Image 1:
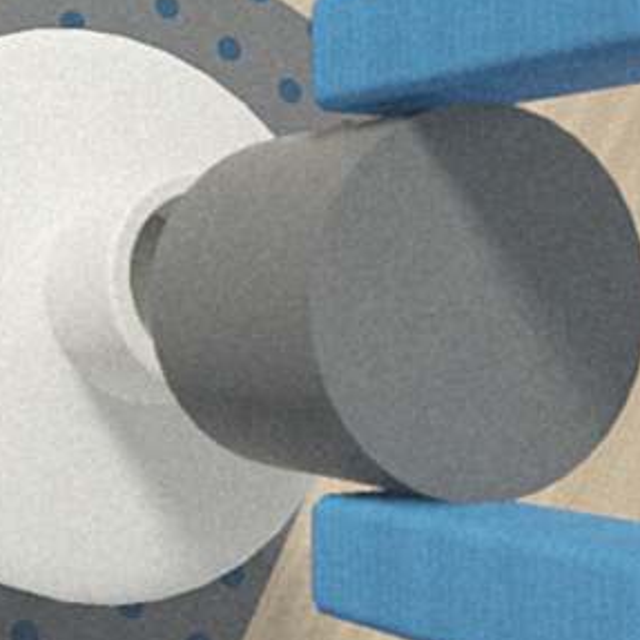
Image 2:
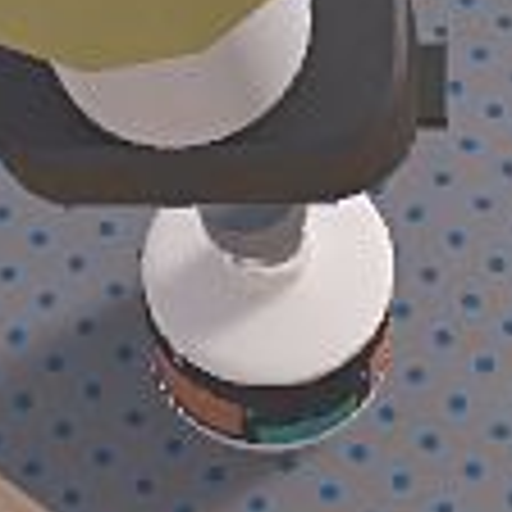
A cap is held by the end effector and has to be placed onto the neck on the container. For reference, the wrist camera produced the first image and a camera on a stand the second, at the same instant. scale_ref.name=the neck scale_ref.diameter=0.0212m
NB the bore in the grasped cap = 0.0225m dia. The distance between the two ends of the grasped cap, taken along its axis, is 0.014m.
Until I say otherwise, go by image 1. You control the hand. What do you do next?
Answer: Tilt the cap's rear end 7.3 degrees up in the image, pivoting on its leading end. Shift the cap 2.6 mm up in the image and 2.5 mm away from the camera. Then guide it straight on.

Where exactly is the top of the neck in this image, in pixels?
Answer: (216, 283)

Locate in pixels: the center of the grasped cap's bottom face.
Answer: (292, 302)

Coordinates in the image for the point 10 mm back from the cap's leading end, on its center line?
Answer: (423, 302)

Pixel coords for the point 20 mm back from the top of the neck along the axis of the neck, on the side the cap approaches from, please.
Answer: (449, 240)

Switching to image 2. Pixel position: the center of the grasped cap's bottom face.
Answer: (254, 209)

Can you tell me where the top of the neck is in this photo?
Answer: (267, 234)

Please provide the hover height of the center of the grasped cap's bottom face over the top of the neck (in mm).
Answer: 9.4 mm

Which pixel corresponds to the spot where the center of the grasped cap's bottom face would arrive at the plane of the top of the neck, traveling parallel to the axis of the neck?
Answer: (255, 226)

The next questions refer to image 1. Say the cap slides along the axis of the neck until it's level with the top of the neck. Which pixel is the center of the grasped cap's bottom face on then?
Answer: (199, 316)

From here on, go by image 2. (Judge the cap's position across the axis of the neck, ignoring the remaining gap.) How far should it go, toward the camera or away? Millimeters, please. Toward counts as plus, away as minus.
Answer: +2.3 mm

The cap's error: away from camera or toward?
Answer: Away from the camera.
